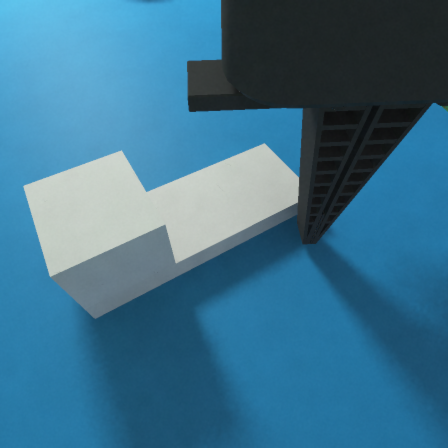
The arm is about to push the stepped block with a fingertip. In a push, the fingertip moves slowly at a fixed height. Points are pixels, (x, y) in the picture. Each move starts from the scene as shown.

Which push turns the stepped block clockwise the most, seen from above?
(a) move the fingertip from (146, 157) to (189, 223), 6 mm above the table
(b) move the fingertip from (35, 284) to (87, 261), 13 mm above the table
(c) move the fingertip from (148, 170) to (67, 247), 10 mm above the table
(a)

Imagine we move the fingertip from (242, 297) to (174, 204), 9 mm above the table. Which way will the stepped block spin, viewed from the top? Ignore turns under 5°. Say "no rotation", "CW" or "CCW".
CCW

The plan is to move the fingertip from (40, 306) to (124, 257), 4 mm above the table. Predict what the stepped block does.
It slides along with almost no turn.

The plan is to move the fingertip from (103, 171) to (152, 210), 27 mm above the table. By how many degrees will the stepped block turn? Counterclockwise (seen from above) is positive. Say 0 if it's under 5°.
0

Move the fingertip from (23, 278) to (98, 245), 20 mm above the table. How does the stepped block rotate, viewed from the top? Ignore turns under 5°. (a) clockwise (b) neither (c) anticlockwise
b

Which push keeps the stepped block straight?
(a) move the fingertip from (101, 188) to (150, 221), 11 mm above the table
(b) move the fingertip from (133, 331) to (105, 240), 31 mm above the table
(a)

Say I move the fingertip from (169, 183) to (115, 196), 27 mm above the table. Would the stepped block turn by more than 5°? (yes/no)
yes

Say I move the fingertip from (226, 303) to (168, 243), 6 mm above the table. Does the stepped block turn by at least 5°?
No
